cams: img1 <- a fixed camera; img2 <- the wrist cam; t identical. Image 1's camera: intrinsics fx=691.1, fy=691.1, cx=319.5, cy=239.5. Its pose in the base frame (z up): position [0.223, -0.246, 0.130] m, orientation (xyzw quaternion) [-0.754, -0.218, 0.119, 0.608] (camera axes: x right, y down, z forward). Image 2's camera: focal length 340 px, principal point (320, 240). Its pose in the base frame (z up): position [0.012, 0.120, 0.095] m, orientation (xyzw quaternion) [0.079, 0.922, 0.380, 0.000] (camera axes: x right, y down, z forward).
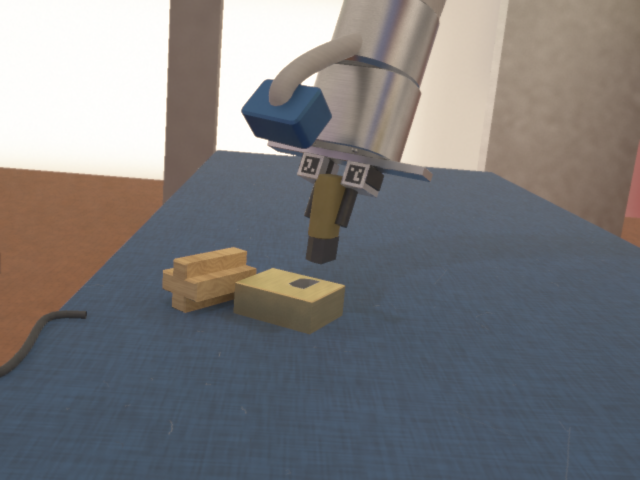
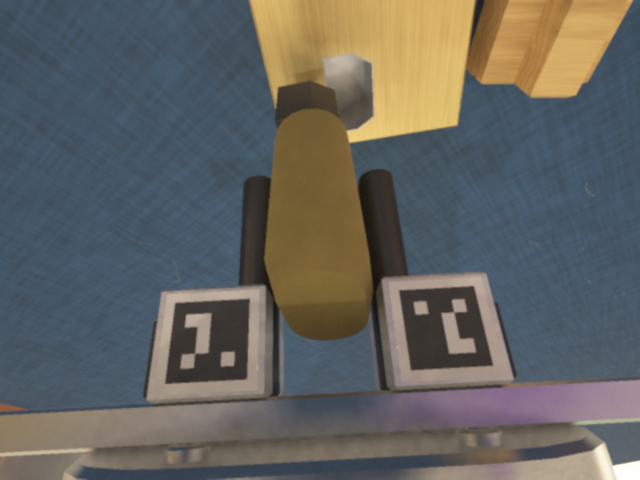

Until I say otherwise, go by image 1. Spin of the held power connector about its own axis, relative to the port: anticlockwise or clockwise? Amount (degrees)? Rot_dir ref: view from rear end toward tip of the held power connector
Anticlockwise, 2°
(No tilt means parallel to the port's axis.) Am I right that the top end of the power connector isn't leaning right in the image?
No
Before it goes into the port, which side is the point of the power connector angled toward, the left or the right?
It's angled toward the left.
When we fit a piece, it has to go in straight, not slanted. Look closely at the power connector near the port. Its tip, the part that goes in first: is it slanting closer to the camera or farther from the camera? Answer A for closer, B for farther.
A
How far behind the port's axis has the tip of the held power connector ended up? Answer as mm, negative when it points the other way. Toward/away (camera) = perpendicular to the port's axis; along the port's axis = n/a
-8
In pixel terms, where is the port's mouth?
(303, 283)
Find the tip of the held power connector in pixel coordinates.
(319, 259)
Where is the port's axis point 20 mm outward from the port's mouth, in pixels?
(305, 255)
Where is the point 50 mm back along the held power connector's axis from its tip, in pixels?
(330, 188)
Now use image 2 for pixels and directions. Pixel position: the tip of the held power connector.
(314, 123)
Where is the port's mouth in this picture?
(350, 95)
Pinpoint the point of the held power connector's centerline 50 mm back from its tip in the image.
(322, 268)
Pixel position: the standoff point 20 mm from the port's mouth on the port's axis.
(359, 123)
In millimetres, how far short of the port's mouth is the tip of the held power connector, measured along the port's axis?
20 mm
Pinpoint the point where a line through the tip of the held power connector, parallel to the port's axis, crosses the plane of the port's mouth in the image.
(311, 94)
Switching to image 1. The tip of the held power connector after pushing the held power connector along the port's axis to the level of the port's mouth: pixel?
(317, 287)
